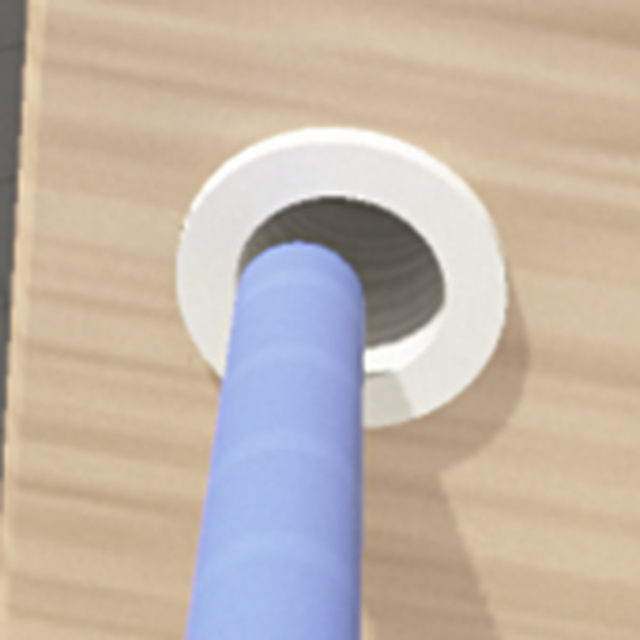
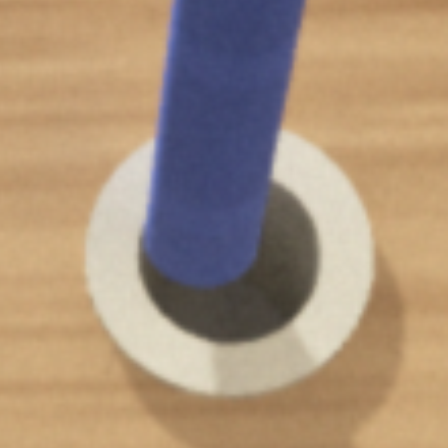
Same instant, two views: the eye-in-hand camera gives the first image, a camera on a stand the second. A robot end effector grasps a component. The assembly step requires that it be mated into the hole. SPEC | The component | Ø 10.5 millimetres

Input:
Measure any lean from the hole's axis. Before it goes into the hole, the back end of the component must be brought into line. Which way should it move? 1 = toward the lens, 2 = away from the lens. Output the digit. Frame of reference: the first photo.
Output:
2

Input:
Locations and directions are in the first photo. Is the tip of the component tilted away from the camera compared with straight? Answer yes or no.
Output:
yes

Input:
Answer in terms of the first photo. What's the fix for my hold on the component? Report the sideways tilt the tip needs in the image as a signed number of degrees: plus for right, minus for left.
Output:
2°

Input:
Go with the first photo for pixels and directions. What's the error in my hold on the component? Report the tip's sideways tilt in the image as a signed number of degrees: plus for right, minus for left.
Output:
-2°

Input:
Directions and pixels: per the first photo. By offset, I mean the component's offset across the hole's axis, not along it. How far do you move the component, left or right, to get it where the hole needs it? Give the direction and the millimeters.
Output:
2.9 mm right

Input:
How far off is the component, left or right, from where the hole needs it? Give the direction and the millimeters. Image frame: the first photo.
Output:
2.9 mm left

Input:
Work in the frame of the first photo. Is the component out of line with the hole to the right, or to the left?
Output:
left
